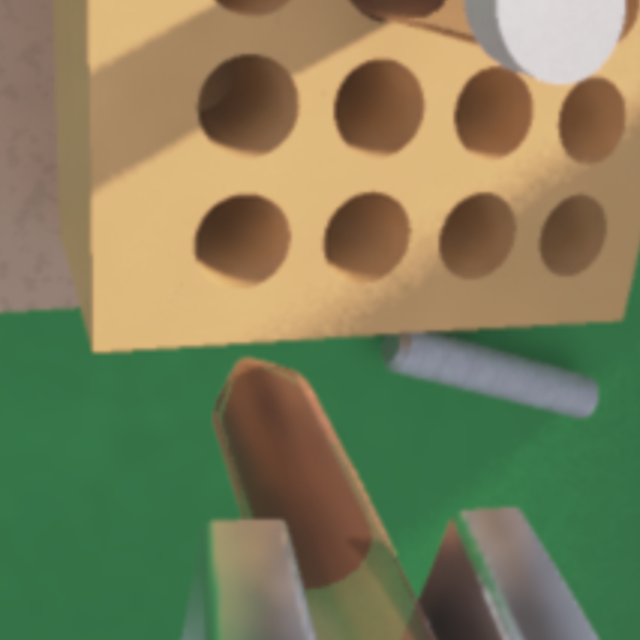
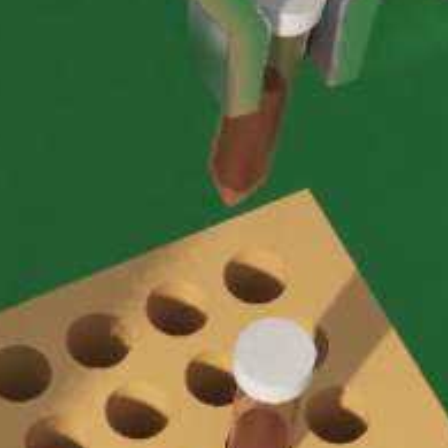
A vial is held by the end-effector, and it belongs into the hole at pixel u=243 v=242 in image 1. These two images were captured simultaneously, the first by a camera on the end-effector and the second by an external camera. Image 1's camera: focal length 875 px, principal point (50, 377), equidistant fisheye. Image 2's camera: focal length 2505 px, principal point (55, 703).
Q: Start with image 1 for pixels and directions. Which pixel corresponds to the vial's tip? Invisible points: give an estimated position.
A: (246, 369)
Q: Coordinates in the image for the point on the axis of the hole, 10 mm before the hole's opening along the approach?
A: (263, 266)
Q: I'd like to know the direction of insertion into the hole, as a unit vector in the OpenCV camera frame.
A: [-0.09, -0.48, 0.87]
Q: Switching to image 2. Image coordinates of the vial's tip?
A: (230, 199)
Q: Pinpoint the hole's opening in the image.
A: (255, 276)
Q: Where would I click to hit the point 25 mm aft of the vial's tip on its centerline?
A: (247, 132)
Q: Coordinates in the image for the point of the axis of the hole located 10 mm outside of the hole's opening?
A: (259, 252)
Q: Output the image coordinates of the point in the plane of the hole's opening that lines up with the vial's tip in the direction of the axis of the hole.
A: (227, 221)
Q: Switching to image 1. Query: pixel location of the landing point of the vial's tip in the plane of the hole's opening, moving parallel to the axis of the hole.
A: (230, 342)
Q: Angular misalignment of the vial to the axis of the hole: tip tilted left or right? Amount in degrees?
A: 5° right
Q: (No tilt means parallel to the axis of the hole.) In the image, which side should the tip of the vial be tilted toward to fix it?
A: Left
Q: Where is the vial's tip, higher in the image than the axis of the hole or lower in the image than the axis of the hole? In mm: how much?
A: 16 mm lower
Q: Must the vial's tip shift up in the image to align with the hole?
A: yes
